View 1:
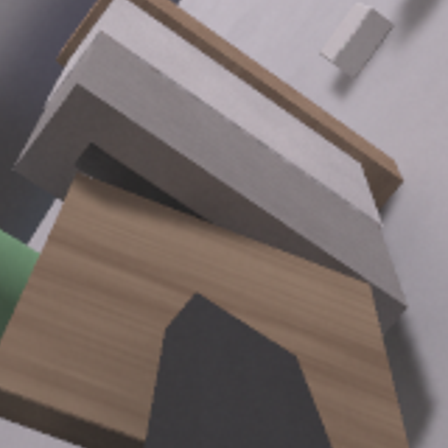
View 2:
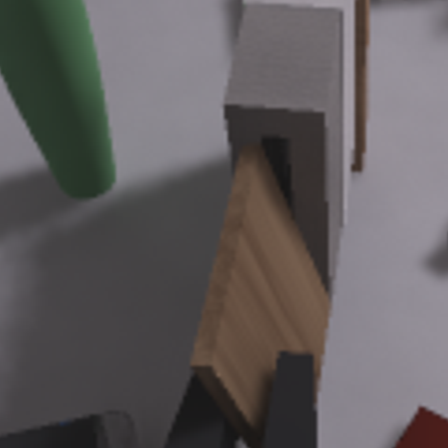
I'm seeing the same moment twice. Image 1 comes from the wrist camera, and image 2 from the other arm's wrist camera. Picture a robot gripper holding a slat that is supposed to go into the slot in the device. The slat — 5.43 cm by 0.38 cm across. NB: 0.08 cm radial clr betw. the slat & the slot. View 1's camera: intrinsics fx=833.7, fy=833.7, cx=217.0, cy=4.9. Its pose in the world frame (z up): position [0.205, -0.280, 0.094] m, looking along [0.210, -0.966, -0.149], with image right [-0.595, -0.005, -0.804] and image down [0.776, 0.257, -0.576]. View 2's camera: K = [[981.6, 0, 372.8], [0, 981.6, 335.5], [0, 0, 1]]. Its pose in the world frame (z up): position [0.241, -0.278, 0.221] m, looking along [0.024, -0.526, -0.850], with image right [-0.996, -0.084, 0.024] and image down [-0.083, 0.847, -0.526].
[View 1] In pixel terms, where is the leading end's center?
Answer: (220, 237)

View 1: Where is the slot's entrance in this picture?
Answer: (213, 241)

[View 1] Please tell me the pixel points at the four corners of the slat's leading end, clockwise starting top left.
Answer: (77, 171), (369, 283), (360, 301), (69, 190)

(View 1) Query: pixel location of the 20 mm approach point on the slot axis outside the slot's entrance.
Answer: (212, 311)

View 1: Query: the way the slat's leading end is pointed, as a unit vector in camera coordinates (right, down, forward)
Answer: [0.04, -0.25, 0.97]

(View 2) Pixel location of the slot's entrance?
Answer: (282, 225)

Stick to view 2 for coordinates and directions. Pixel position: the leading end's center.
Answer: (291, 231)

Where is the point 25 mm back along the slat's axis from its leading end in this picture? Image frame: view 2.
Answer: (273, 325)

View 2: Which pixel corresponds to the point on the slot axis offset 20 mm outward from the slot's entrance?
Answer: (269, 299)

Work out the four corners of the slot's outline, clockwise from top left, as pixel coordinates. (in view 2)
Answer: (261, 135), (288, 137), (299, 296), (277, 294)

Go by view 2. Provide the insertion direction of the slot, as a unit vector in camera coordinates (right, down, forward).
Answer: [0.08, -0.85, 0.53]

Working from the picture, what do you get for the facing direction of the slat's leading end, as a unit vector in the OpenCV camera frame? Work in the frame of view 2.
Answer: [0.10, -0.83, 0.55]

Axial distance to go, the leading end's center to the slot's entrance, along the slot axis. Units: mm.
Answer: 1.7 mm

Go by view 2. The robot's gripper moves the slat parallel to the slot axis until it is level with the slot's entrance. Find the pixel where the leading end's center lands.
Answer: (292, 225)

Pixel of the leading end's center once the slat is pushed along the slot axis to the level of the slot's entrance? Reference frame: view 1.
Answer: (220, 232)

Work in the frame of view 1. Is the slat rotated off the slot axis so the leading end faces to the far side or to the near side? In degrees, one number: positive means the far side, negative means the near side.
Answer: 0

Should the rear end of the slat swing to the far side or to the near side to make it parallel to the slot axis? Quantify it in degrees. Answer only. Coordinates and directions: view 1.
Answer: 0°

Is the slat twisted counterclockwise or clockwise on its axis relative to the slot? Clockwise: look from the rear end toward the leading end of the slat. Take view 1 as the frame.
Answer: Counterclockwise

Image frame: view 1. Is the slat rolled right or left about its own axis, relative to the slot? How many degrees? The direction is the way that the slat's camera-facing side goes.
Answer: 15° left

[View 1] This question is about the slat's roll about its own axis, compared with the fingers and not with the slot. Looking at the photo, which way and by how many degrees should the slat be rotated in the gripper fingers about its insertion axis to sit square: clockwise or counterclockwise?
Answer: clockwise, 14°

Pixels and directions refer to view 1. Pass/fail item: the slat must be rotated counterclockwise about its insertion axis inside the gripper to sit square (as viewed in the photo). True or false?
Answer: False

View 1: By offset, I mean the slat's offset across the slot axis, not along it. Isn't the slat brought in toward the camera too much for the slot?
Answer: Yes

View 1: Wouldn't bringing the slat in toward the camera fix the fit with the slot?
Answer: No
